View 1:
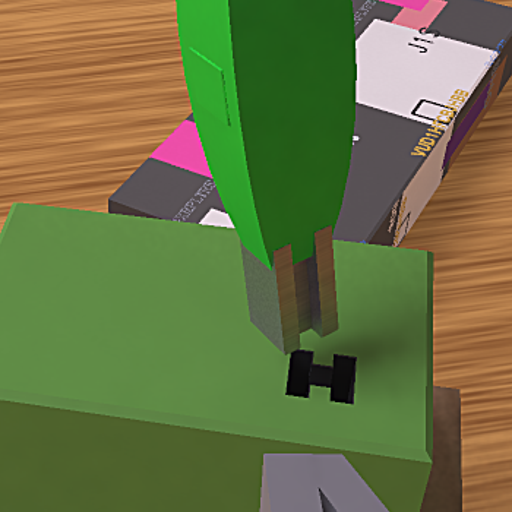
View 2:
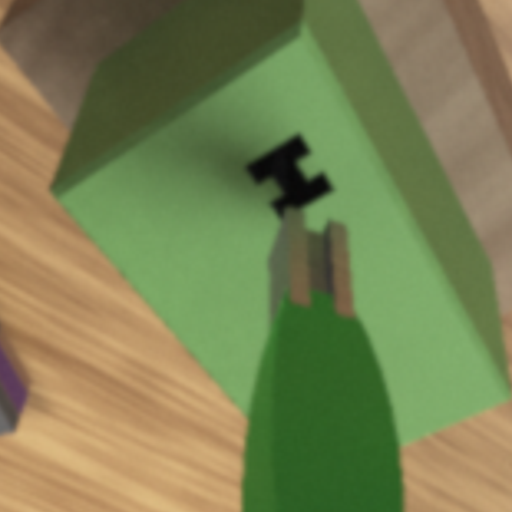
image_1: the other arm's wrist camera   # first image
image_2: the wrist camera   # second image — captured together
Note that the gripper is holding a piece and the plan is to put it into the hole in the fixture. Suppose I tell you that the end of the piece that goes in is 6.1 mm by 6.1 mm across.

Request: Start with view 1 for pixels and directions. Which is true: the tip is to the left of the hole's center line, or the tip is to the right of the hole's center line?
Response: Left

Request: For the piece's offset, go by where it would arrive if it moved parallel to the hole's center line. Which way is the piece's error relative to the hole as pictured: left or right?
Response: Left

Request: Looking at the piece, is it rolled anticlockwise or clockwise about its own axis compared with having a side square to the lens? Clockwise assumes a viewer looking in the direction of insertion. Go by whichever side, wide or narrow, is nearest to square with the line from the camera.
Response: Anticlockwise

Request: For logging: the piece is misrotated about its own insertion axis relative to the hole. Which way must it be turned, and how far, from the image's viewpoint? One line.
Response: clockwise 38 degrees

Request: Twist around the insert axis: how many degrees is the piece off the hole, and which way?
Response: 38°, counterclockwise

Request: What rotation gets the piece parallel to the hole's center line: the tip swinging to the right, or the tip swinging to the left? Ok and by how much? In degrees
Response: Left, 10 degrees

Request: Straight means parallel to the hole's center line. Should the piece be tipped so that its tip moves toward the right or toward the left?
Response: Its tip should move toward the left.

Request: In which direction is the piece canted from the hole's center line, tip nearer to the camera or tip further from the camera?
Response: Nearer

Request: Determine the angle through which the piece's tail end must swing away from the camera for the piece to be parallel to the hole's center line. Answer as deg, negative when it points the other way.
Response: -2
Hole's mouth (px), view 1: (321, 375)
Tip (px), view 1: (294, 327)
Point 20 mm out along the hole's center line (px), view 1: (346, 219)
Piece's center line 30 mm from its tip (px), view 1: (266, 50)
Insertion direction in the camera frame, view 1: [0.02, 0.74, 0.68]
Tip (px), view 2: (306, 239)
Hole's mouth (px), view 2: (289, 178)
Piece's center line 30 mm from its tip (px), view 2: (320, 489)
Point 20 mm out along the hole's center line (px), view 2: (280, 296)
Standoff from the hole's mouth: 0.62 cm
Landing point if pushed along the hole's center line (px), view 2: (308, 205)
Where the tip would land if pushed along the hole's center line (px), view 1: (288, 371)
